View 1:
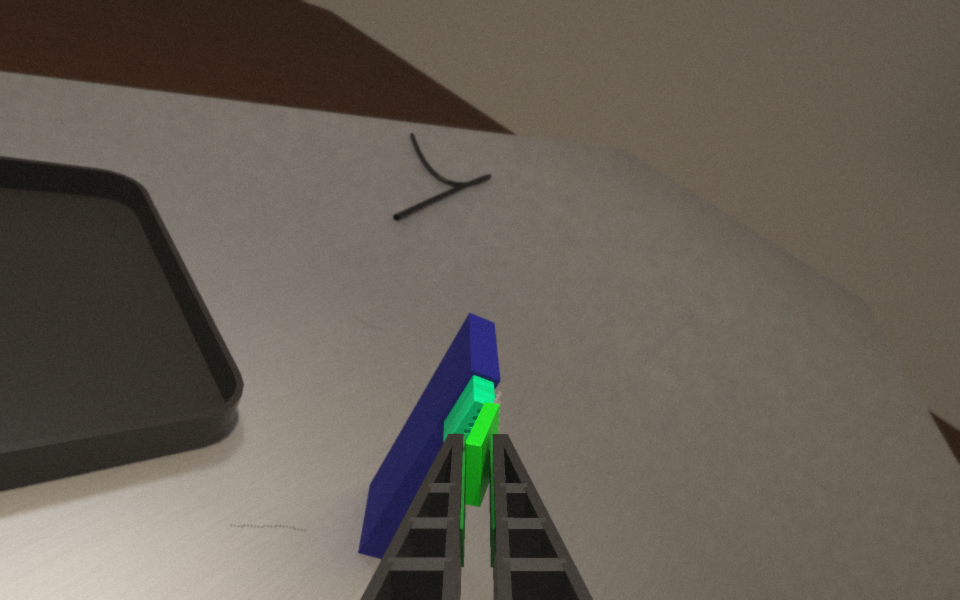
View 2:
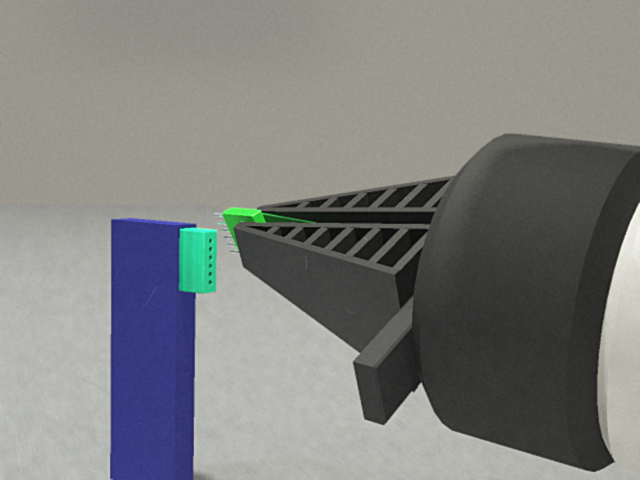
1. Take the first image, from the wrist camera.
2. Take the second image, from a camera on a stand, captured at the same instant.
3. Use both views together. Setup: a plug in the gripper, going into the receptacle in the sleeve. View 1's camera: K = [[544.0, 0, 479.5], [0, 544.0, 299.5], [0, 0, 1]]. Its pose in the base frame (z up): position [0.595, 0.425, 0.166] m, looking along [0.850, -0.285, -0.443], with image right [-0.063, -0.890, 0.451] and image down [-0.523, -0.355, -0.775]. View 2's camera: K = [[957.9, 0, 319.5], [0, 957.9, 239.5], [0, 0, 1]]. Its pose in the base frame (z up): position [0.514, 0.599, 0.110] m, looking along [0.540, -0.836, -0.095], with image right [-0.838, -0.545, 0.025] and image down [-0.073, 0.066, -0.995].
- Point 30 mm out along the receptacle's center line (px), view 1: [471, 528]
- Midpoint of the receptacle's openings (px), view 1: [468, 428]
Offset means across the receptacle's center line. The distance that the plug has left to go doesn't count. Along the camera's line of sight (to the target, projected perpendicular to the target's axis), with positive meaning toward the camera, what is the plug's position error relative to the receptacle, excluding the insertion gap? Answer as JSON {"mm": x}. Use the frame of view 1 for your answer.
{"mm": 6}
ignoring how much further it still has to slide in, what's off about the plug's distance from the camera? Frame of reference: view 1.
it's too close
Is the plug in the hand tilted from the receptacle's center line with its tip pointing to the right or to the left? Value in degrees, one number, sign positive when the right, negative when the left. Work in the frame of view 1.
16
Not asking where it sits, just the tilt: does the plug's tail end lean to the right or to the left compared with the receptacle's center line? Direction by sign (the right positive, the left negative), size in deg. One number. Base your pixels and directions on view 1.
-16
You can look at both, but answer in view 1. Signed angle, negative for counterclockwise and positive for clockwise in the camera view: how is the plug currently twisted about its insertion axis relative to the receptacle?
-27°
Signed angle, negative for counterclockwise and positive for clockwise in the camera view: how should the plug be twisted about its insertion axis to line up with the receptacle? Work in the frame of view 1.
27°
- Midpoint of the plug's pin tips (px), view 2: [223, 233]
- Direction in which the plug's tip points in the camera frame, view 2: [-0.58, -0.06, 0.81]
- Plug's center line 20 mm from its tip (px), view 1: [478, 462]
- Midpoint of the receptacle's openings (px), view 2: [210, 262]
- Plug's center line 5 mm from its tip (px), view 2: [231, 234]
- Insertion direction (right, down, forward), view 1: [-0.03, -0.51, 0.86]
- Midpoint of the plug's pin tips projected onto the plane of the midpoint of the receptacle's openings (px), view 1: [498, 410]
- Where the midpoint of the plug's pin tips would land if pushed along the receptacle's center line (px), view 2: [219, 232]
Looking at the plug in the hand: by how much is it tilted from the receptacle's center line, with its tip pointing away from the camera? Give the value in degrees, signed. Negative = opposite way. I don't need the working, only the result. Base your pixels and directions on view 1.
11
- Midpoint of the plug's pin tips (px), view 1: [498, 414]
